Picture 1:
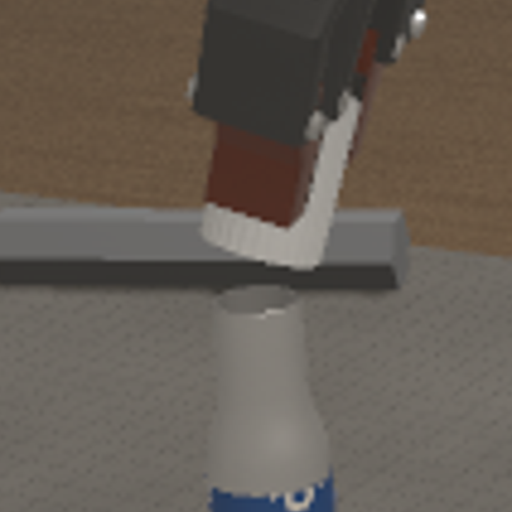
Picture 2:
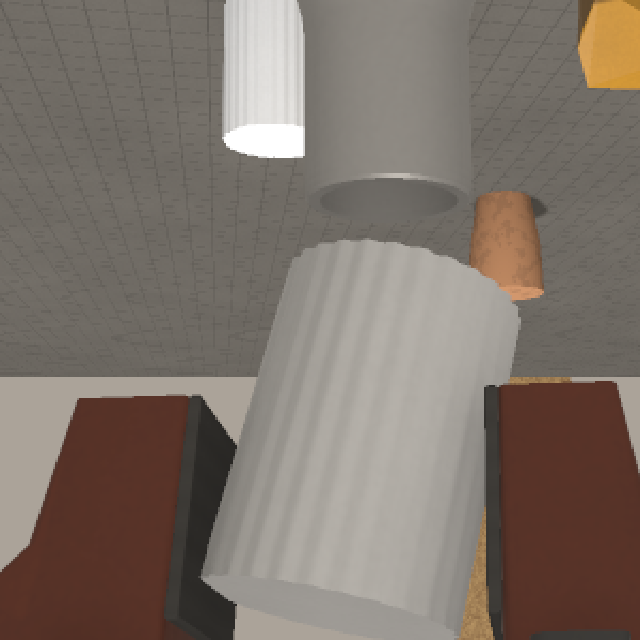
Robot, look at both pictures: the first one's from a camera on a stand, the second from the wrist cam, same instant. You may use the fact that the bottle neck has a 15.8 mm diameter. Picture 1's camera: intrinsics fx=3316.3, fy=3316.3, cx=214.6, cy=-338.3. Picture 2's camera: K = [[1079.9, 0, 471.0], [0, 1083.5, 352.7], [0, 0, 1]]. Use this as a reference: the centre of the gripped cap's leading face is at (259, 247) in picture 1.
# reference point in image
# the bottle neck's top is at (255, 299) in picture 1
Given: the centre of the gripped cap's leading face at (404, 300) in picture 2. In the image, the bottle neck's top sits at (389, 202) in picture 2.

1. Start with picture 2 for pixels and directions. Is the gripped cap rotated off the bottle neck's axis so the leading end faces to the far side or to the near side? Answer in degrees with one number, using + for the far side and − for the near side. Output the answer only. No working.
15

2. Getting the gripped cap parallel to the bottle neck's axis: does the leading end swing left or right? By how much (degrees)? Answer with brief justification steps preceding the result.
Leading end at (404, 300)
20 mm back along its center line: (353, 511)
If it were straight, that would be at (408, 523)
The difference has a component of 53.9 px left
At about 11.64 px/mm, that's 53.9 / 11.64 = 4.6 mm
Its back end leans asin(4.6 / 20) = 13° that way, so its leading end points right
Answer: 13° left

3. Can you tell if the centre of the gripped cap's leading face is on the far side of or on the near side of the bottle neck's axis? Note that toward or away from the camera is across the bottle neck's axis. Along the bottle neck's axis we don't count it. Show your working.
Picture 2: leading end at (404, 300), bottle neck at (389, 202)
Picture 1: leading end at (259, 247), bottle neck at (255, 299)
Let g be the gap along the axis, d the offset away from picture 2's camera, and s the offset to the right in picture 2
s ≈ 1.3 mm
In picture 2 it looks 8.8 mm out along the axis: 0.96 g + 0.28 d = 8.8
In picture 1 it looks 1.4 mm across the axis (right is positive): -0.9 d - 0.44 s = 1.4
Solving: g = 9.8 mm, d = -2.2 mm
Answer: near side

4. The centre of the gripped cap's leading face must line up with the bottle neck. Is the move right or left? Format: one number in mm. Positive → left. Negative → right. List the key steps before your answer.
Leading end at (404, 300), bottle neck at (389, 202)
Gap along the axis ≈ 9.8 mm
Pushed straight on, it lands at (402, 195)
Its miss has a component of 13.6 px right
Scale that way ≈ 10.74 px/mm
Offset = 13.6 / 10.74 = 1.3 mm
Answer: 1.3
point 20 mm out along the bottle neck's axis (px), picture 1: (246, 187)
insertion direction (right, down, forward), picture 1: [0.08, 0.99, 0.13]
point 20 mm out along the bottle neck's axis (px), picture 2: (392, 414)
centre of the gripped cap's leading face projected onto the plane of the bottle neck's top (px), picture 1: (264, 302)

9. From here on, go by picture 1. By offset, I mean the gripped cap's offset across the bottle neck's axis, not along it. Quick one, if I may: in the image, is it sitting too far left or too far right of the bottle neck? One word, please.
right

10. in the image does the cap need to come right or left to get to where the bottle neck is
left
